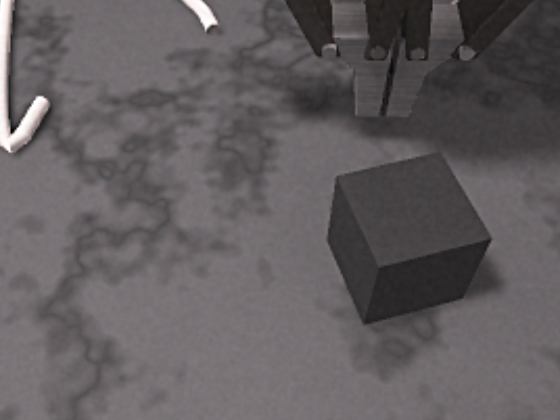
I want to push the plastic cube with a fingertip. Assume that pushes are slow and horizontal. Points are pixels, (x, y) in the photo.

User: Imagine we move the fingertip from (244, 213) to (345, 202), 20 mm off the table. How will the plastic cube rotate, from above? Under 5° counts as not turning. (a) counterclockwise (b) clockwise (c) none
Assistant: b
